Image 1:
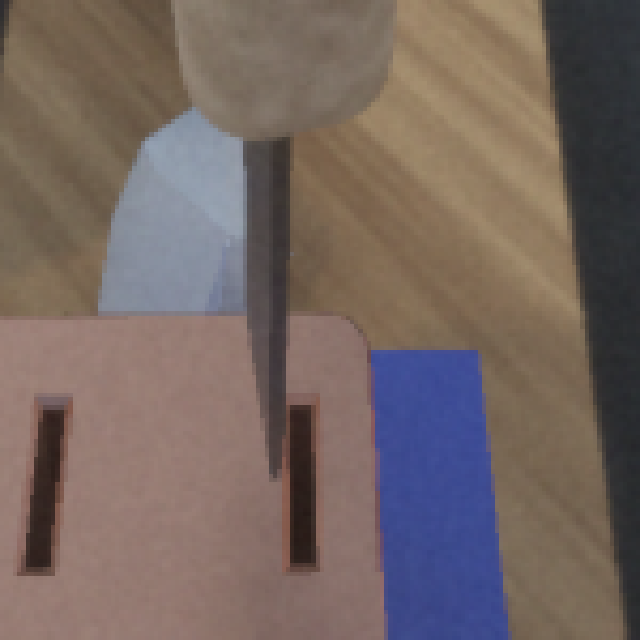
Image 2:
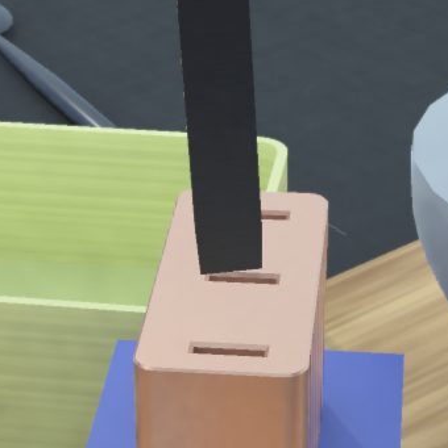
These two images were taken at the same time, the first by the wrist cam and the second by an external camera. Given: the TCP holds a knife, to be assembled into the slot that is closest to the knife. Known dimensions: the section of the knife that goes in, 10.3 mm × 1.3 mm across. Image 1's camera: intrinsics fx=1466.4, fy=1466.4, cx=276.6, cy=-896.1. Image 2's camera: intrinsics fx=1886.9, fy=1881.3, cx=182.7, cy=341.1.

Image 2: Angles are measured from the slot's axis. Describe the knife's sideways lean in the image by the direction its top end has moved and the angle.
Left, 3°
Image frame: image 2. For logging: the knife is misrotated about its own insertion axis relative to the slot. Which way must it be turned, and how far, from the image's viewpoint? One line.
clockwise 11 degrees
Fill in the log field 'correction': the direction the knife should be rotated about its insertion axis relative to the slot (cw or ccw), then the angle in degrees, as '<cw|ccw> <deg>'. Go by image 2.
cw 11
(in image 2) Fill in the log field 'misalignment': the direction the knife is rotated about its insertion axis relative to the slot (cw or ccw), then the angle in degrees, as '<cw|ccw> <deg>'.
ccw 11
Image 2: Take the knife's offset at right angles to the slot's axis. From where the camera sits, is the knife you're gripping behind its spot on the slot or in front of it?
Behind
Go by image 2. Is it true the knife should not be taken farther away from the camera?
Yes
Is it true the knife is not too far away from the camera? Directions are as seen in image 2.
No
